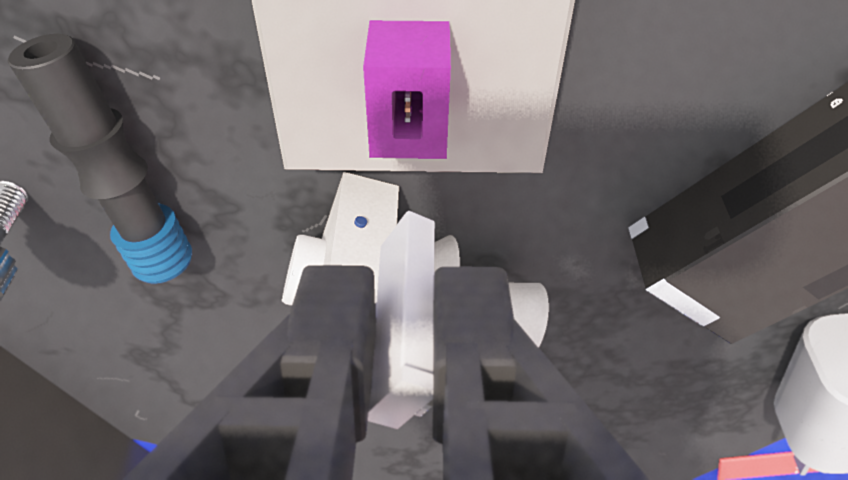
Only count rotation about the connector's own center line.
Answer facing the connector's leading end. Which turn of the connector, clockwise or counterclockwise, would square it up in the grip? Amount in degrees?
29 degrees clockwise
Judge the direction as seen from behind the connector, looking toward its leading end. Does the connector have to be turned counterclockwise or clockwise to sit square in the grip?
counterclockwise
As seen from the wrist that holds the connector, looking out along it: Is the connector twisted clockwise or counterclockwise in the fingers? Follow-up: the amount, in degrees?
29 degrees clockwise
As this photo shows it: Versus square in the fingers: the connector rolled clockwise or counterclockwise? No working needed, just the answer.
clockwise
